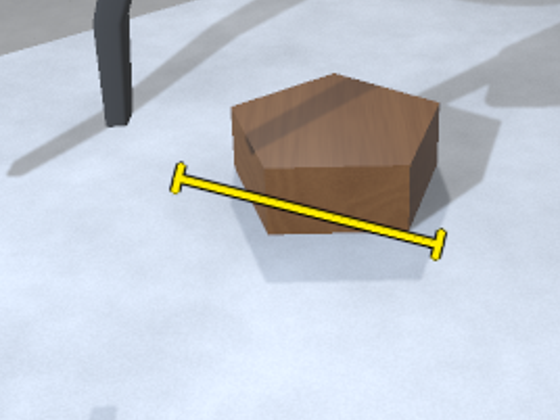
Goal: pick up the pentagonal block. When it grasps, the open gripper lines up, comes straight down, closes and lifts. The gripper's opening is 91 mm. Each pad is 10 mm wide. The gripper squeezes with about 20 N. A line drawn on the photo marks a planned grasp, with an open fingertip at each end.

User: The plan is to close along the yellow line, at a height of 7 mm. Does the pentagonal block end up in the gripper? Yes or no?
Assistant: No
